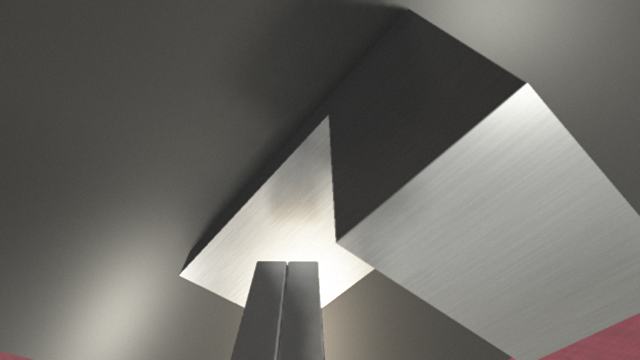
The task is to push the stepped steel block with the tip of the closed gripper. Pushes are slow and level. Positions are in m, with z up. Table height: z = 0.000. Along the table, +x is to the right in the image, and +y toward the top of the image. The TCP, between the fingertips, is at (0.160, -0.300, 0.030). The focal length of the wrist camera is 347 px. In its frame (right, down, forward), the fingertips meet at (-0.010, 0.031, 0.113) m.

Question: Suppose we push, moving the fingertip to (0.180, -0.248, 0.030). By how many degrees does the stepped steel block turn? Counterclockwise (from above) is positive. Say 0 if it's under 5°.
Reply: -13

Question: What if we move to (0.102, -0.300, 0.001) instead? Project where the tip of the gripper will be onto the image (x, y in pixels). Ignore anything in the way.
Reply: (148, 217)
